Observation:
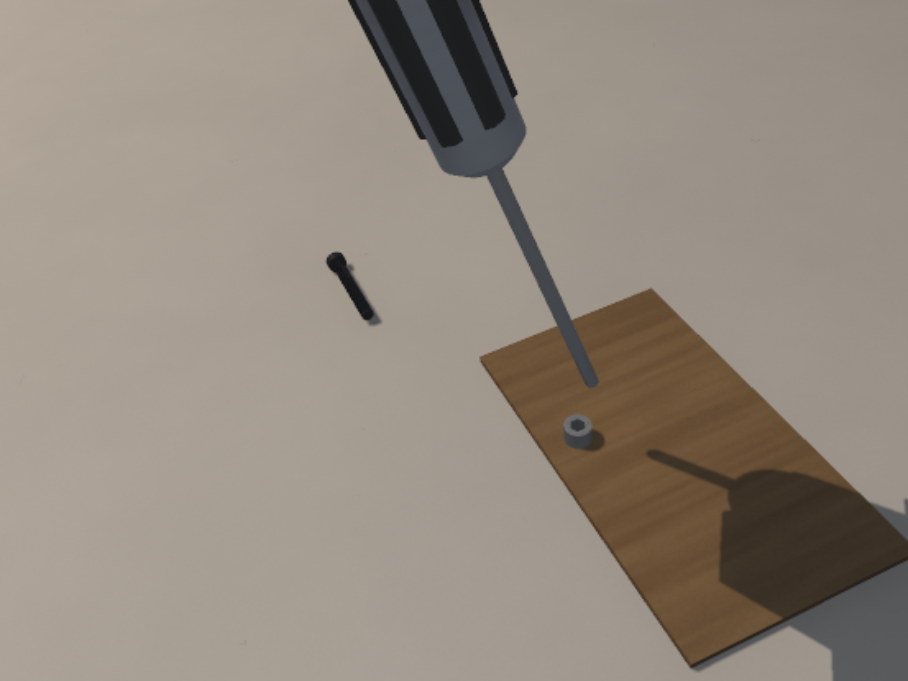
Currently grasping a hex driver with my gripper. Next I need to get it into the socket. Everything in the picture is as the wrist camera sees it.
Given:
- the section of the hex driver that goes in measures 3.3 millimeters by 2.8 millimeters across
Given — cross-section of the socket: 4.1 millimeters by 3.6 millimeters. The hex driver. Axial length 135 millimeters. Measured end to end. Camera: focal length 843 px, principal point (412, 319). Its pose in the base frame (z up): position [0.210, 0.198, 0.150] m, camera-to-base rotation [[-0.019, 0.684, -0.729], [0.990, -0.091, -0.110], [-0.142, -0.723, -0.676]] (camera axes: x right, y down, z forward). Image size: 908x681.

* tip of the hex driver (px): (592, 383)
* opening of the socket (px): (577, 425)
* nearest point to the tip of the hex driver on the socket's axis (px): (577, 379)
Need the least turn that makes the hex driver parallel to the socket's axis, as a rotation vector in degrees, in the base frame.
[-17, 1, 0]
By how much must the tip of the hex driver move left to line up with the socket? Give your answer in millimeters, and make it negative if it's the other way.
3.5
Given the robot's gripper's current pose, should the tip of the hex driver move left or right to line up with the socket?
left
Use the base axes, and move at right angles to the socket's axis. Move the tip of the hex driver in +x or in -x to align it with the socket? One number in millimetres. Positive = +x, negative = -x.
-1.6
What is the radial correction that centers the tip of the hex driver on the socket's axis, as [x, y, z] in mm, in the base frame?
[-1.6, -3.4, 0.0]
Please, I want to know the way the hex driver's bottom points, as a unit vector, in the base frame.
[0.01, 0.29, -0.96]
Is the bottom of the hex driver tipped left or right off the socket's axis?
right
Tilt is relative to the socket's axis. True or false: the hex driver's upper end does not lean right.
true
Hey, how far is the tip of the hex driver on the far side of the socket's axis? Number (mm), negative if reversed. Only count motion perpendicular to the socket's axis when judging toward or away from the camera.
-1.2
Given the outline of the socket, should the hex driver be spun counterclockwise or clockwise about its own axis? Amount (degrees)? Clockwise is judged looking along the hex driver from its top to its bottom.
Hard to tell from this view: probably between 16° counterclockwise and 53° counterclockwise. A closer look or another angle would help.
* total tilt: 17°
